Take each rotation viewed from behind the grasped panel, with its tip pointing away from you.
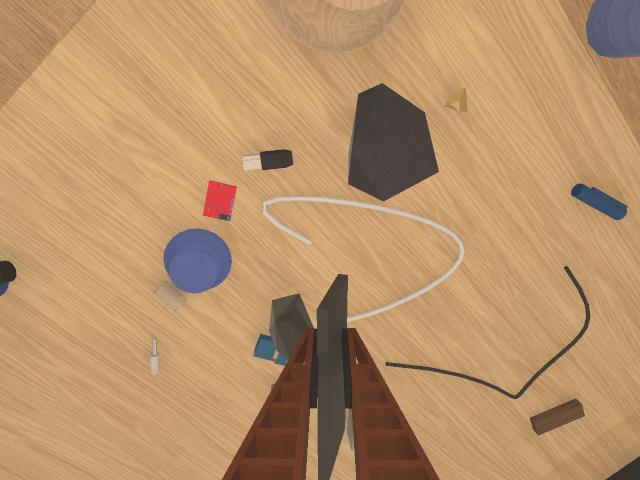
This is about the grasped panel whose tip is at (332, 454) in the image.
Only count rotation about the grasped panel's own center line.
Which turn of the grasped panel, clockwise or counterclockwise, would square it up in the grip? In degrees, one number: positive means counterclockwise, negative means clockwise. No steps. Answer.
14.6
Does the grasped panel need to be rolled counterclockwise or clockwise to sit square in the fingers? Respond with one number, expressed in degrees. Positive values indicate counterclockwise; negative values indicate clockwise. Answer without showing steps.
14.6
